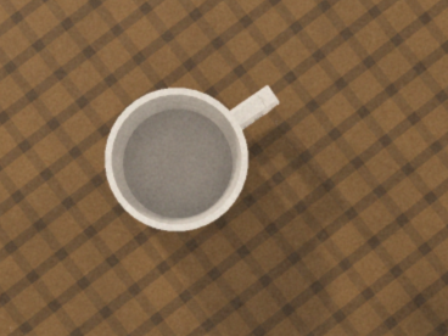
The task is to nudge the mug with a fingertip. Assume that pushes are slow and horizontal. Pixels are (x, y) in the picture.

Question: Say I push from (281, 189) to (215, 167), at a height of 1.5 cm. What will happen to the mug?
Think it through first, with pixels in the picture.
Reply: In the picture, it goes mostly left.
The center of mass is at (185, 156).
The push's line passes through the center of mass.
Pushing left, through the center of mass, slides it with almost no turn.
Answer: It slides along with almost no turn.
